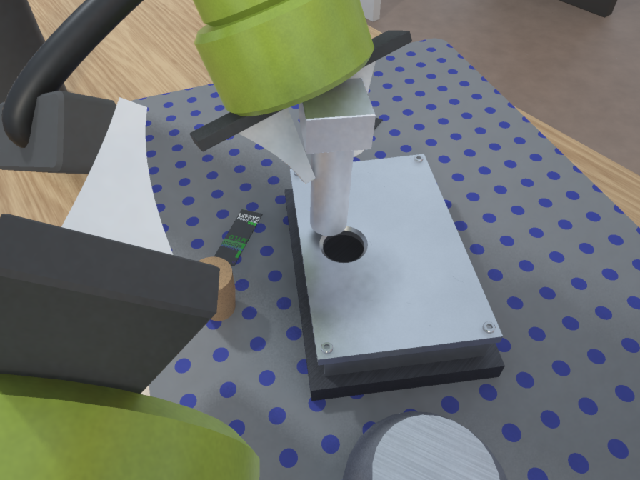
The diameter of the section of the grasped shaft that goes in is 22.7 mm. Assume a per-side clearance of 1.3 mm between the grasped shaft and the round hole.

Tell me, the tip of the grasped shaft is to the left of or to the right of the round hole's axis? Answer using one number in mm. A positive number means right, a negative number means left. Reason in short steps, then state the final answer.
Lower end at (328, 222), round hole at (343, 243)
Gap along the axis ≈ 6.7 mm
Pushed straight in, it lands at (328, 229)
Its miss has a component of 15.1 px left
Scale that way ≈ 1.63 px/mm
Offset = 15.1 / 1.63 = 9.3 mm
Answer: -9.3
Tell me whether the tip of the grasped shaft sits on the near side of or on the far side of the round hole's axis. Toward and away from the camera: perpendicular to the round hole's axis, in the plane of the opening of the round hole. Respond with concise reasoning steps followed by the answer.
Lower end at (328, 222), round hole at (343, 243)
Gap along the axis ≈ 6.7 mm
Pushed straight in, it lands at (328, 229)
Its miss has a component of 14.5 px to the far side
Scale that way ≈ 1.23 px/mm
Offset = 14.5 / 1.23 = 11.8 mm
Answer: Far side
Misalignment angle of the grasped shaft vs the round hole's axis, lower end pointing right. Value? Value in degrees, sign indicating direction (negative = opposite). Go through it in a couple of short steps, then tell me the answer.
Lower end at (328, 222)
50 mm back along its center line: (331, 159)
If it were straight, that would be at (327, 159)
The difference has a component of 4.5 px right
At about 1.85 px/mm, that's 4.5 / 1.85 = 2.4 mm
Its top leans asin(2.4 / 50) = 3° that way, so its lower end points left
Answer: -3
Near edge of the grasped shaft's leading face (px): (328, 235)
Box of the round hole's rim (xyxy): [322, 228, 364, 260]
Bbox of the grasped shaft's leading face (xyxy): [309, 208, 346, 235]
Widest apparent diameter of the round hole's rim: 42 px
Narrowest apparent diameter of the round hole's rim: 32 px
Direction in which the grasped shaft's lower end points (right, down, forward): [0.01, 0.68, 0.73]
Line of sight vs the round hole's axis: 40°
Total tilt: 3°
